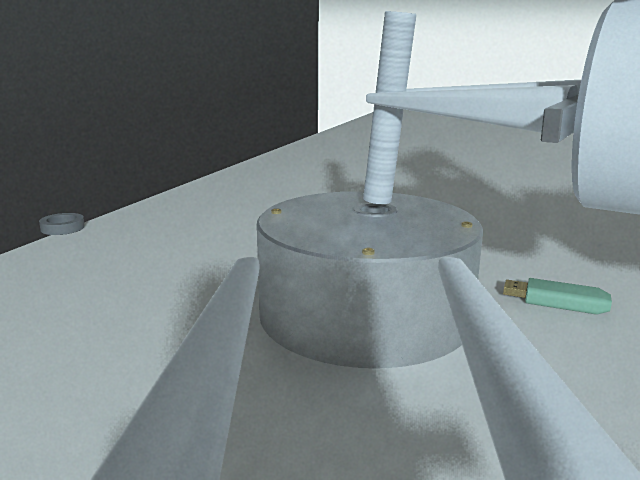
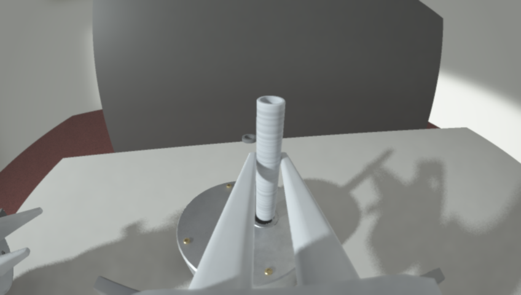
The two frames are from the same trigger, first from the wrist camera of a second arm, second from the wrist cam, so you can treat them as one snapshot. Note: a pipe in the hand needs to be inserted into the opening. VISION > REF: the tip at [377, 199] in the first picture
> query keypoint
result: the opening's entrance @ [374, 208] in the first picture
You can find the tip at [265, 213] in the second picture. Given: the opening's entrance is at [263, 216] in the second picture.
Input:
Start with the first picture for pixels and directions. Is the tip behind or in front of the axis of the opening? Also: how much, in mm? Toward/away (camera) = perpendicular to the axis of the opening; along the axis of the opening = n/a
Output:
behind, 0.8 mm
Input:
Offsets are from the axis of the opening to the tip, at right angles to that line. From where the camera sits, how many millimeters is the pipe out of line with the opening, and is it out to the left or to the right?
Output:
1.0 mm, to the right
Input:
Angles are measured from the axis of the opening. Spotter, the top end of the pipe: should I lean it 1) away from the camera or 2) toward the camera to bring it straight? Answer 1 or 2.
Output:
1
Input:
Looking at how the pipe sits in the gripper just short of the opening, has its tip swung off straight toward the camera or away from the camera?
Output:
Its tip has swung 2° away from the camera.
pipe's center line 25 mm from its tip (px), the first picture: [383, 152]
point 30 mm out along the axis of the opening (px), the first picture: [377, 150]
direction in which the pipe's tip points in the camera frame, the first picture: [-0.09, 0.92, 0.38]
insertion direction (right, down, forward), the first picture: [-0.01, 0.94, 0.34]
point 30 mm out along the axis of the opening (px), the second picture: [264, 188]
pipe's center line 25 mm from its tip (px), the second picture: [266, 191]
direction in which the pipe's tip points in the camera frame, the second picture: [-0.02, 0.84, 0.55]
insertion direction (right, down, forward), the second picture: [-0.01, 0.88, 0.47]
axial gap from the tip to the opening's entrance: 4.5 mm
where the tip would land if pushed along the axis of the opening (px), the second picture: [265, 216]
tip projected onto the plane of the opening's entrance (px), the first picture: [376, 207]
